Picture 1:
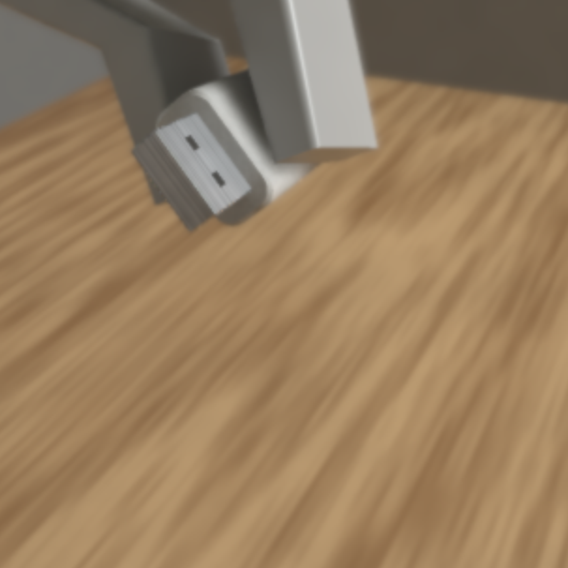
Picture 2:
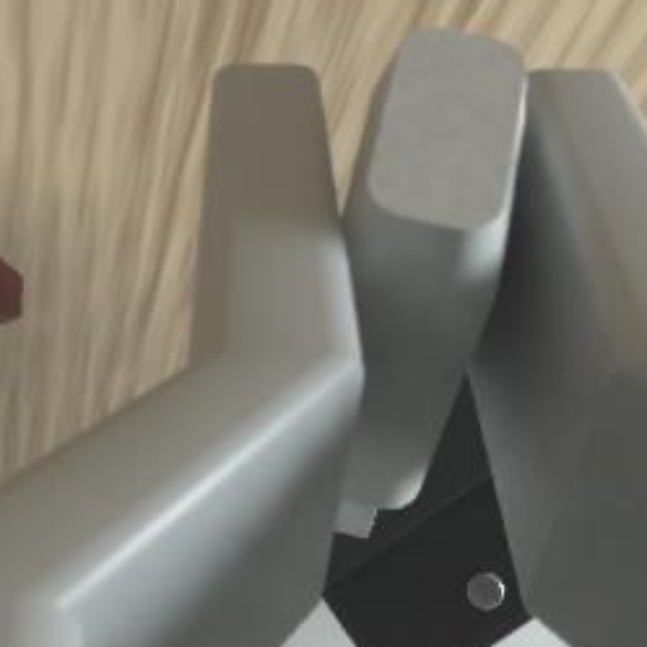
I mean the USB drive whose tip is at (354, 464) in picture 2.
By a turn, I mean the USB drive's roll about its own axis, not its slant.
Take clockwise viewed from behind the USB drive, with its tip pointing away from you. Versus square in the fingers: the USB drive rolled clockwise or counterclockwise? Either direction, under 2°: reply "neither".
Clockwise
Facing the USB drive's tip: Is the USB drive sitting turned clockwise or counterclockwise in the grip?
Counterclockwise
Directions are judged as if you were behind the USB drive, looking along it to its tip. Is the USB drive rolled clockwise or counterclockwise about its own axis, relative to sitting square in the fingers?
Clockwise
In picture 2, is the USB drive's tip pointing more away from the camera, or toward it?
Away
